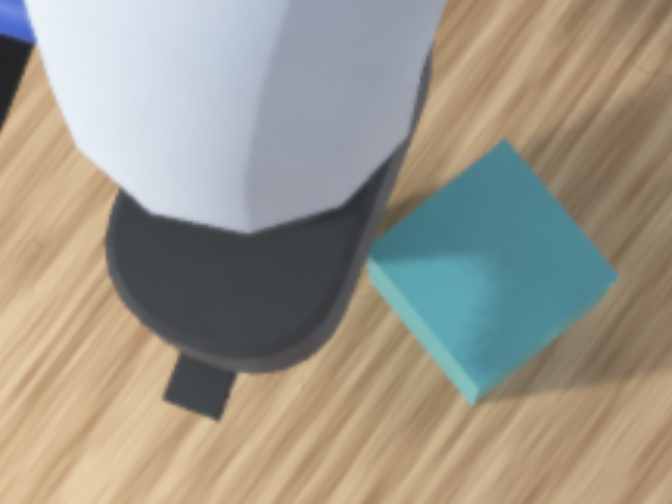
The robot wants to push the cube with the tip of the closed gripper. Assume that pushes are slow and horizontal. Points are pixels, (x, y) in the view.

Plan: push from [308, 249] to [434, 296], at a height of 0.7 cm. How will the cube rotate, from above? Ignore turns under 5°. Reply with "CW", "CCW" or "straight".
CCW
